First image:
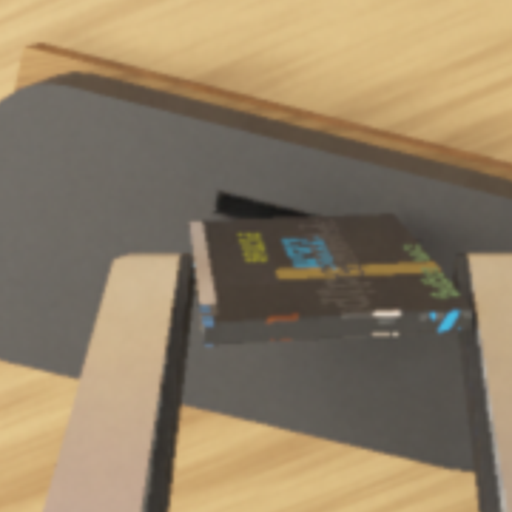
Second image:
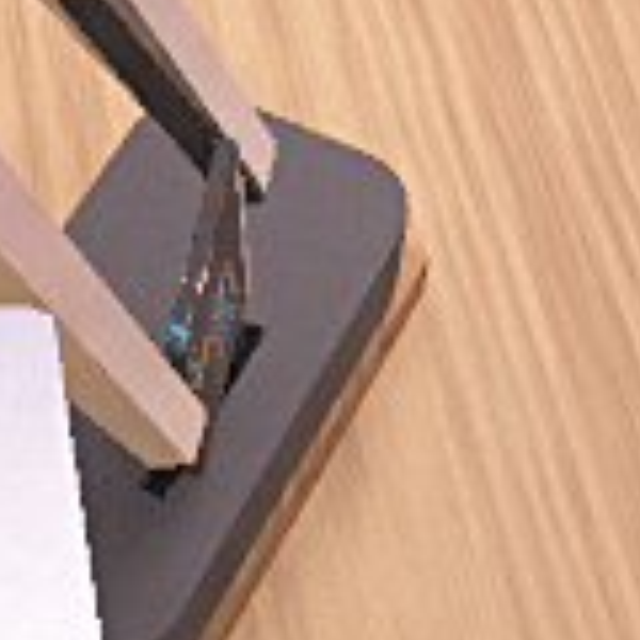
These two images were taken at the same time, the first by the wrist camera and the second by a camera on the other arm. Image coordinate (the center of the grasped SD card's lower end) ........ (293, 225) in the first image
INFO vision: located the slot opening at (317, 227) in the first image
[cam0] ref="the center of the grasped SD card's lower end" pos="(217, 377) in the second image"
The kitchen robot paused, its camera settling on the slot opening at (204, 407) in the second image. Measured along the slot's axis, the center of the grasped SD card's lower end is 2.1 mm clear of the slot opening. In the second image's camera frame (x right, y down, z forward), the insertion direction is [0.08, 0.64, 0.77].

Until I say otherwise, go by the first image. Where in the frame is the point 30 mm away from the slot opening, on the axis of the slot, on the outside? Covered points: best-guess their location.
(315, 305)

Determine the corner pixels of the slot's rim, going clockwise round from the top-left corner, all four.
(219, 191), (419, 242), (413, 263), (214, 213)

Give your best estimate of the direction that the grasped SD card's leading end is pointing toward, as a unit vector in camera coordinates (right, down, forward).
[-0.16, -0.22, 0.96]

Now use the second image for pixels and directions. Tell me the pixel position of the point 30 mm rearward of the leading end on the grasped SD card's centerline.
(203, 251)

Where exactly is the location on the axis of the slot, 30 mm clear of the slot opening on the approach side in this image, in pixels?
(213, 247)

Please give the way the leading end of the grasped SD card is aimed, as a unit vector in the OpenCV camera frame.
[0.17, 0.52, 0.84]

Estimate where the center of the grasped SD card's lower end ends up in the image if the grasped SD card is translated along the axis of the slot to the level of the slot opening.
(216, 387)

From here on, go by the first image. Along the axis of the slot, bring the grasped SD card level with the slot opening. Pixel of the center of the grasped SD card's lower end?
(293, 221)

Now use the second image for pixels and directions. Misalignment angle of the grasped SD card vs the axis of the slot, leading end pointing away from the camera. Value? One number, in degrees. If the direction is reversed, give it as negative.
9

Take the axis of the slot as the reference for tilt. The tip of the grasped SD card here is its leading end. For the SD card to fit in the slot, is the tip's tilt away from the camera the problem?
Yes

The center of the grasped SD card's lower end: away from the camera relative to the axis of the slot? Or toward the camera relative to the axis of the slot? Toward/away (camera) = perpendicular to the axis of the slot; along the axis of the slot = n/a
Away

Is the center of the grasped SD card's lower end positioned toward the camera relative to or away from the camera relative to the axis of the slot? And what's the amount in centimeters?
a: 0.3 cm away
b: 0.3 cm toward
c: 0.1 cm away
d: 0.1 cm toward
a

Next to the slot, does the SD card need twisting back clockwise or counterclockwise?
clockwise

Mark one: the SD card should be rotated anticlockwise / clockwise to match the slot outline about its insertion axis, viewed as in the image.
clockwise

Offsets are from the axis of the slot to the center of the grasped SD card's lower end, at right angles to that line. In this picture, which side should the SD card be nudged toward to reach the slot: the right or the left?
It should be nudged toward the left.

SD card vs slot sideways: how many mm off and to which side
1 mm, right

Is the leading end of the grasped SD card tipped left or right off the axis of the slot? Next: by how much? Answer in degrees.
Right, 4°
